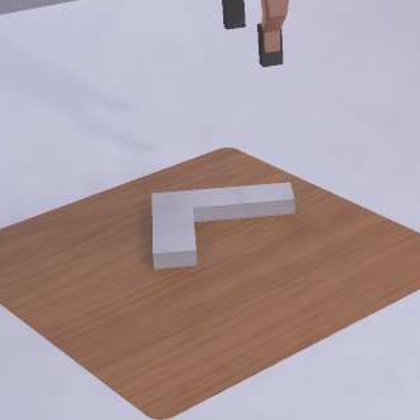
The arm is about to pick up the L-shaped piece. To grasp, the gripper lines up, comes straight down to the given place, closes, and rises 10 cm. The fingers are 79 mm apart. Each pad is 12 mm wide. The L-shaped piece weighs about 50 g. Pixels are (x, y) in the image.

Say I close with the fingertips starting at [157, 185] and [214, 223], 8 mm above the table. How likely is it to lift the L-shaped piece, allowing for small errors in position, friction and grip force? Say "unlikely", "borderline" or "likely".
borderline
